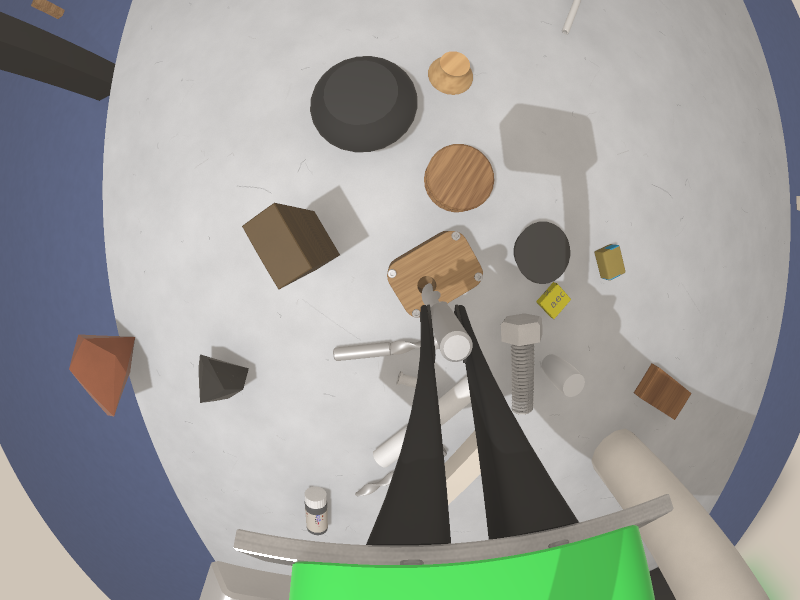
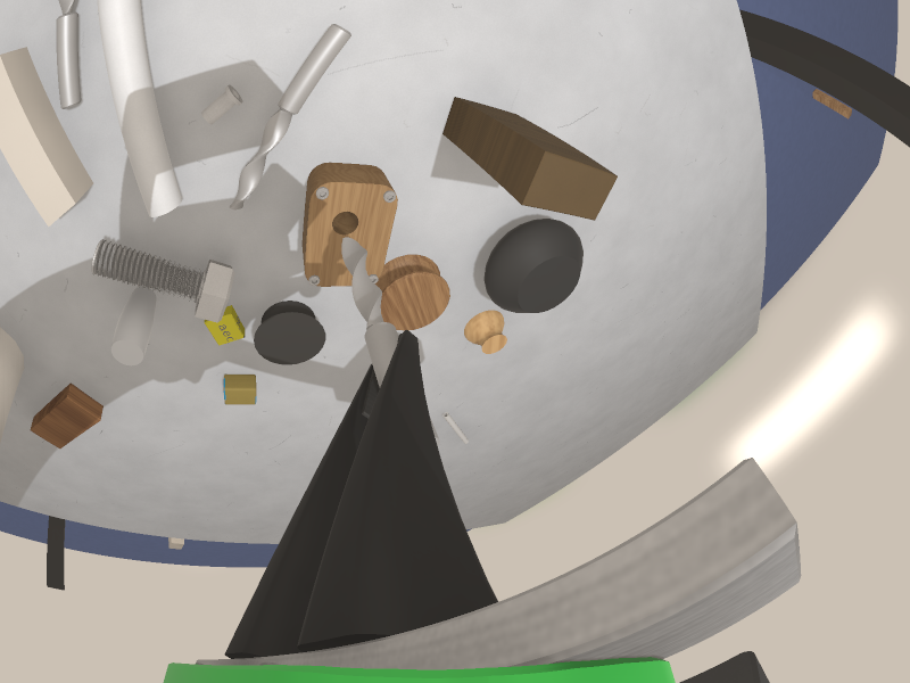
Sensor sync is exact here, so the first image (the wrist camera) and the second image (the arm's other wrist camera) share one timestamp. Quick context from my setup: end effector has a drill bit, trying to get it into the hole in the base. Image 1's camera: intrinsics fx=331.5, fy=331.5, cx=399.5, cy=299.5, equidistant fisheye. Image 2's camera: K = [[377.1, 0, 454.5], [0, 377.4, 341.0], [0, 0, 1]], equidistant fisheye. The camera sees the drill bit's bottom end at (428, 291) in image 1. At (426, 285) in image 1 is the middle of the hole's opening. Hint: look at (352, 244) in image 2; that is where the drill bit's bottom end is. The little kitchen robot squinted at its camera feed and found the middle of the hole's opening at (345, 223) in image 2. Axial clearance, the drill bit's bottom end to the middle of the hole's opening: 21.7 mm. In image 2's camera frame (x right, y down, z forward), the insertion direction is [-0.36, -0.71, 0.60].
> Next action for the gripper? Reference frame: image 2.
Shift the drill bit 0.8 mm farther from the camera. Then push it straight in.
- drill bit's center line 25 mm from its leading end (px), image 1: (432, 299)
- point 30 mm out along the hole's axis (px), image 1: (431, 293)
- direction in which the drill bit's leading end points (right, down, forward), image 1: [-0.01, -0.20, 0.98]
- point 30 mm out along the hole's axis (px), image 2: (354, 256)
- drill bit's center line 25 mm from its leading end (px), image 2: (362, 276)
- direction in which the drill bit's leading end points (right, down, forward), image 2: [-0.36, -0.71, 0.60]
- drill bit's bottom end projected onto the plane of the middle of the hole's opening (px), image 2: (345, 221)
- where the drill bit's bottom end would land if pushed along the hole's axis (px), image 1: (425, 286)
